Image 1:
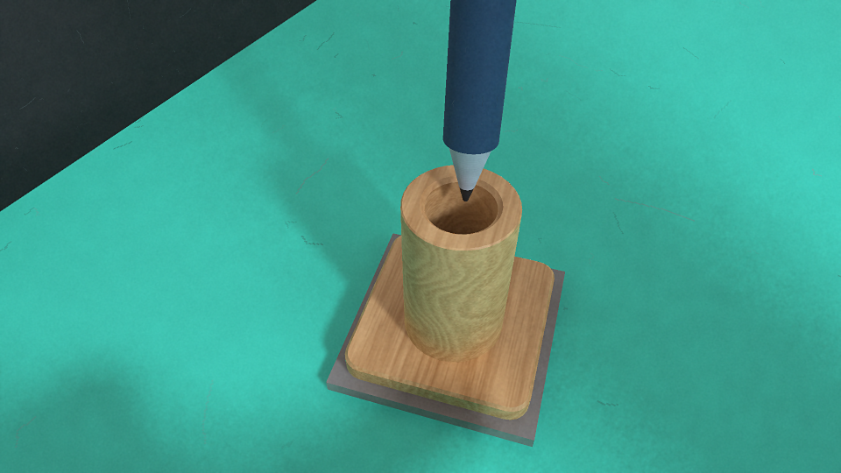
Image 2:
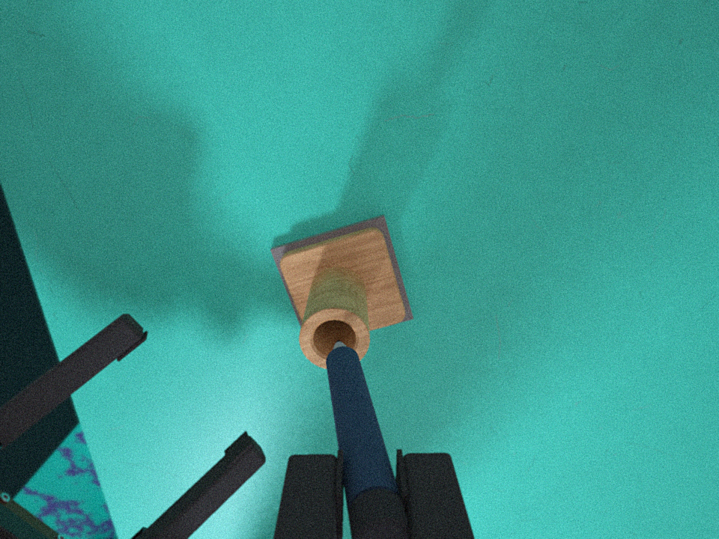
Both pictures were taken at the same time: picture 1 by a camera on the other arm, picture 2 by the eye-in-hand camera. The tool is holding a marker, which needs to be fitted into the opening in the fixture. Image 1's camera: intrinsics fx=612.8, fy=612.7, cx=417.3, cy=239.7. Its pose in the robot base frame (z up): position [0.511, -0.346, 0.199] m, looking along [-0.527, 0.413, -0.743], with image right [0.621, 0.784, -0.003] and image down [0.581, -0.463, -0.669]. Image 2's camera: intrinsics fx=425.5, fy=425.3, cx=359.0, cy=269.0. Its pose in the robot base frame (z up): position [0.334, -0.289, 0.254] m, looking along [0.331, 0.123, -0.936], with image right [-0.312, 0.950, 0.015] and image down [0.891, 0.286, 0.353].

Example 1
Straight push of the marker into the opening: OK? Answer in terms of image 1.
No. Tilt the marker's back end 8° closer to the camera, pivoting on its leading end. Then slide it straight in.
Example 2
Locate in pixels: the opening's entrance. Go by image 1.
x=461, y=203
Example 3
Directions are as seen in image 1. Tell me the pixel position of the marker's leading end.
x=465, y=200
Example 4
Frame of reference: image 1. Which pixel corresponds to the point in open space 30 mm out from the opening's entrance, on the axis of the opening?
x=467, y=108
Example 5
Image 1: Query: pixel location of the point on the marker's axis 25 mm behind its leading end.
x=473, y=113
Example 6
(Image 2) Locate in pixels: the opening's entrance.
x=334, y=340
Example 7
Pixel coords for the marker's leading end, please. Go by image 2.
x=338, y=341
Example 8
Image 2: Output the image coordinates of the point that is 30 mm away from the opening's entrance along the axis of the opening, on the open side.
x=331, y=380
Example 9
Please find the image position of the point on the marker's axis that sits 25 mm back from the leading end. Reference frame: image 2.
x=344, y=370
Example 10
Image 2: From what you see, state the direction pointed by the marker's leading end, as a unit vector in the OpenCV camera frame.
[-0.15, -0.30, 0.94]
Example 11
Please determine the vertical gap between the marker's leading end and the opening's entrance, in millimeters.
0
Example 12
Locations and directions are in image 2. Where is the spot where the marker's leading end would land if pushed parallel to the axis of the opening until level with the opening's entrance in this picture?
x=338, y=340
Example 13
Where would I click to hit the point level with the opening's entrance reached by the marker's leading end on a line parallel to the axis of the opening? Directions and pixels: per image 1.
x=465, y=200
